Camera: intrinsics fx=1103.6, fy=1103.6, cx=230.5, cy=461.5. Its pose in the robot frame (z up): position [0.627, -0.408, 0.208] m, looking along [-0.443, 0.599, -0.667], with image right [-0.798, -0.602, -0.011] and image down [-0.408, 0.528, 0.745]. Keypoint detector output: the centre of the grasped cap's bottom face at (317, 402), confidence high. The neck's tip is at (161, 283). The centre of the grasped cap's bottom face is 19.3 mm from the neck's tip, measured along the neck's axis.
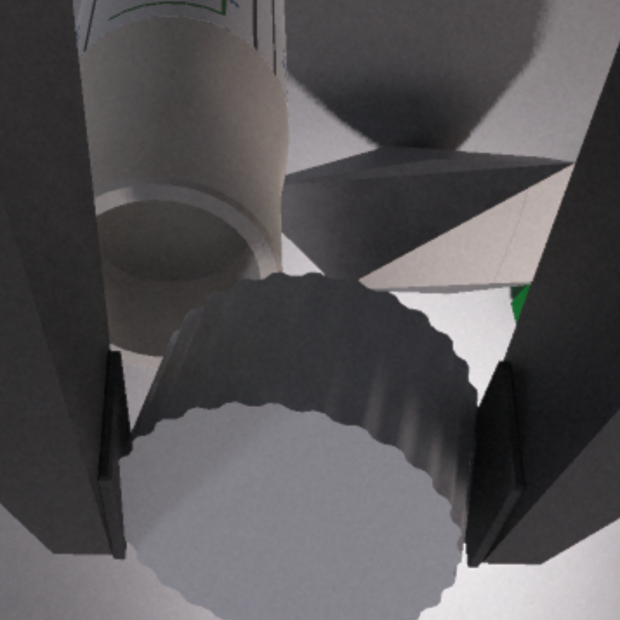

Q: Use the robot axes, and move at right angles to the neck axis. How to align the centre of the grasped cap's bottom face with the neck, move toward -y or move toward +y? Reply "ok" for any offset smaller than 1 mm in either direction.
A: +y

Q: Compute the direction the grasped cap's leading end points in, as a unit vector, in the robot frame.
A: [-0.19, -0.11, -0.97]

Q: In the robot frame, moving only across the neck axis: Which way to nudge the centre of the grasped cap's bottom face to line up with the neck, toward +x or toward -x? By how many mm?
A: +x, 16.9 mm

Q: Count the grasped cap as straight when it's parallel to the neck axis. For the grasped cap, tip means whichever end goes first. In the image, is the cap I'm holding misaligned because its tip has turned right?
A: Yes

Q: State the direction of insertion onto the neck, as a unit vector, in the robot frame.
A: [0.00, 0.00, -1.00]

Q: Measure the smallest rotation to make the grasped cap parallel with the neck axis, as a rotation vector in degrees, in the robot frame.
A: [6, -11, 0]

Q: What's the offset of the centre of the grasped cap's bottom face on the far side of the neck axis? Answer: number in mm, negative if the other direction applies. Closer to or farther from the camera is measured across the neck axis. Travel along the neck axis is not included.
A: 2.1

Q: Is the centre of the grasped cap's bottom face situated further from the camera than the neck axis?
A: yes
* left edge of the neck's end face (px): (45, 282)
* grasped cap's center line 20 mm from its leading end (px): (283, 527)
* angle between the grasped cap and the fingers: 74°
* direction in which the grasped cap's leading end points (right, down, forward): [0.23, -0.71, 0.67]
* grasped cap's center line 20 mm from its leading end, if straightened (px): (324, 534)
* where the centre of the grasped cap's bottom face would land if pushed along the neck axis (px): (311, 297)
